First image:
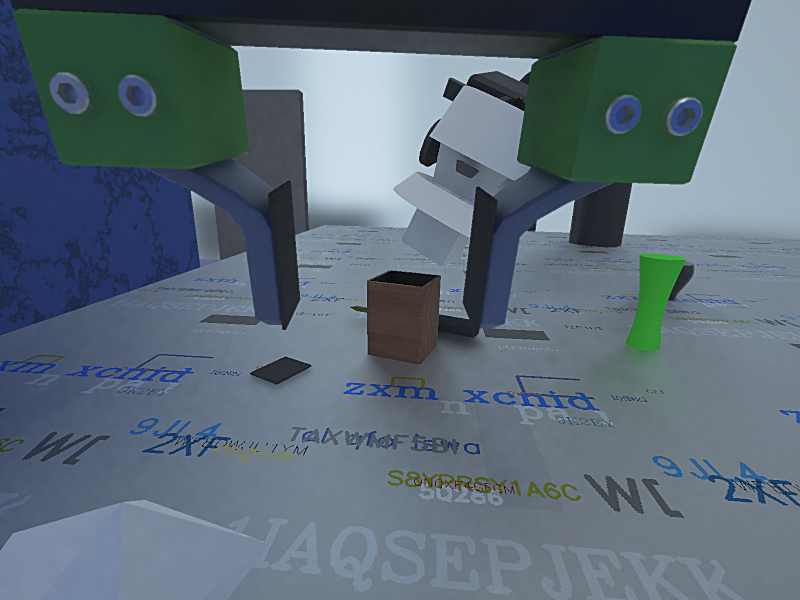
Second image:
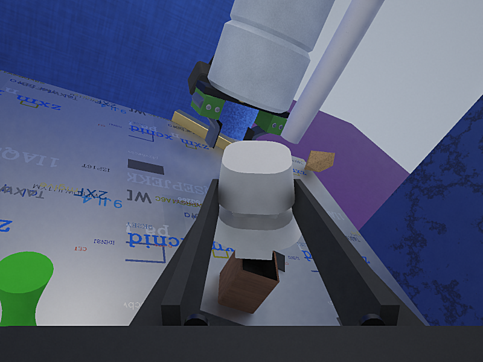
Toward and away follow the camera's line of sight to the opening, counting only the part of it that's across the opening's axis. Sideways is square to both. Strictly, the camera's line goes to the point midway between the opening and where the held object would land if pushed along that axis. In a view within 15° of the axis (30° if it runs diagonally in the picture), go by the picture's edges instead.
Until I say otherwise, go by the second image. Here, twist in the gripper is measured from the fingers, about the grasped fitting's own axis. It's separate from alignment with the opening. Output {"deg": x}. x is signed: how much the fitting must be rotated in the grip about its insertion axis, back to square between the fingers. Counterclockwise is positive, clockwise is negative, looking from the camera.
{"deg": 4}
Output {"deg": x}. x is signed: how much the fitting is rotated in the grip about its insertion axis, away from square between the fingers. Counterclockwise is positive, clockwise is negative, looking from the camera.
{"deg": -4}
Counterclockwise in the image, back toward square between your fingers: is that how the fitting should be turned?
Yes
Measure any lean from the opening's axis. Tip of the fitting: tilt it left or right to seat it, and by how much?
Left by 22°
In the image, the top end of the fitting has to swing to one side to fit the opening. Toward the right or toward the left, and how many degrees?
Toward the right, 22°
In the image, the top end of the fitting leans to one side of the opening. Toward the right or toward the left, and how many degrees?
Toward the left, 22°
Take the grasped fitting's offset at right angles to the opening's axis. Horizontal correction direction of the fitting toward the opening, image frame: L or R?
R
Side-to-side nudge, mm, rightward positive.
8.2 mm
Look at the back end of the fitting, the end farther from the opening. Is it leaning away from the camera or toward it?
Toward it
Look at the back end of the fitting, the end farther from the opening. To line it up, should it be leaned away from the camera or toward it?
Away
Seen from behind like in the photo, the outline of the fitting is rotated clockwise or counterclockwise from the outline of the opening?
clockwise
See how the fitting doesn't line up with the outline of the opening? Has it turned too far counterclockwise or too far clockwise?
clockwise
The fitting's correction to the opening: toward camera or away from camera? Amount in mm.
Away from camera, 7.9 mm.
